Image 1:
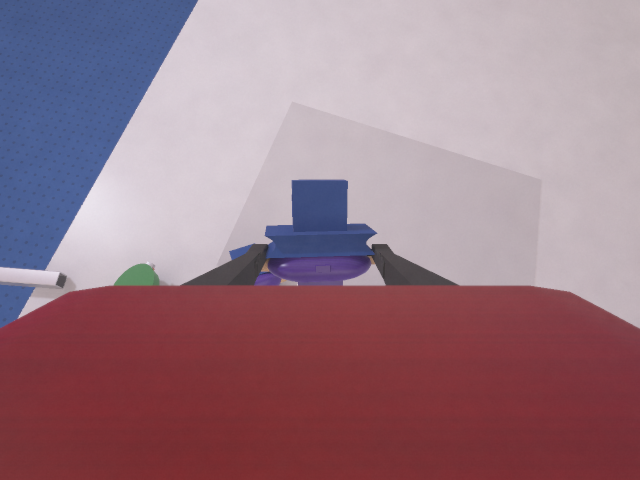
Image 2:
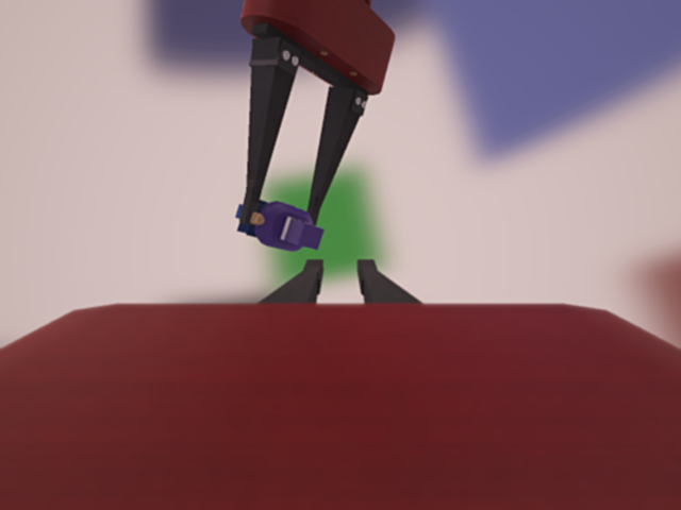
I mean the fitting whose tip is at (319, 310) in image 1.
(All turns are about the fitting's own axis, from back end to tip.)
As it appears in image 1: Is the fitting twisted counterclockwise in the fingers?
Yes
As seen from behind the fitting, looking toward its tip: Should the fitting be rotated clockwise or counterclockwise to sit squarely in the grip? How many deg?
6 degrees clockwise
